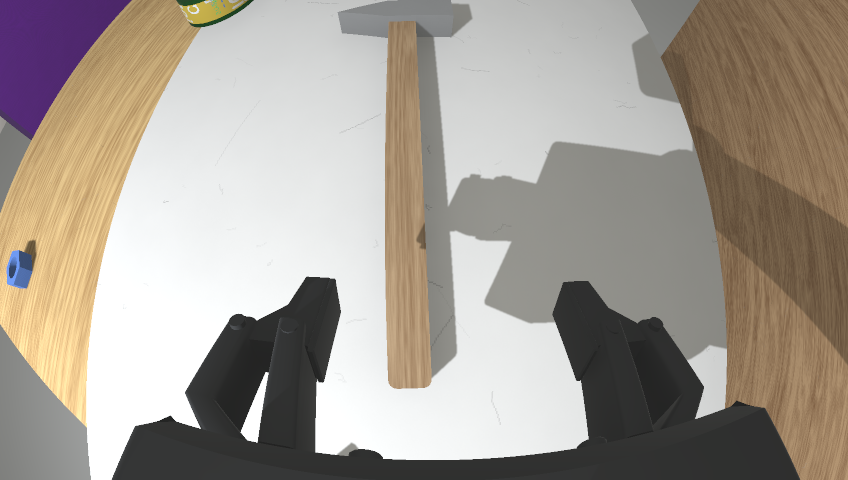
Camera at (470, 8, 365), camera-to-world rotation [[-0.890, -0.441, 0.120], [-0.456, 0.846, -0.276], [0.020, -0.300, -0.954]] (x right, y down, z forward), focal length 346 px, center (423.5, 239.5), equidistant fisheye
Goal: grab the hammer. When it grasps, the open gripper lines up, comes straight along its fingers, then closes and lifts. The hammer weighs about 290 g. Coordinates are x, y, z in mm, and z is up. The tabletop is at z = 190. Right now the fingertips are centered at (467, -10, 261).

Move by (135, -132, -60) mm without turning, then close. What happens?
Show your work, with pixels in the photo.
Open fingertips: (302, 50) and (397, 45)
Their height above the table: 11 mm
Way in: a finger hits the hammer at (409, 55).
Answer: A finger hits the hammer on the way in.

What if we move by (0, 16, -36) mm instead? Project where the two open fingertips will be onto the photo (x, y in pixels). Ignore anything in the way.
(339, 342) and (508, 345)

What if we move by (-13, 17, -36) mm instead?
(366, 360) and (534, 359)

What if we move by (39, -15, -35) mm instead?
(299, 234) and (457, 238)

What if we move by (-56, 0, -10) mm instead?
(494, 375) and (660, 358)
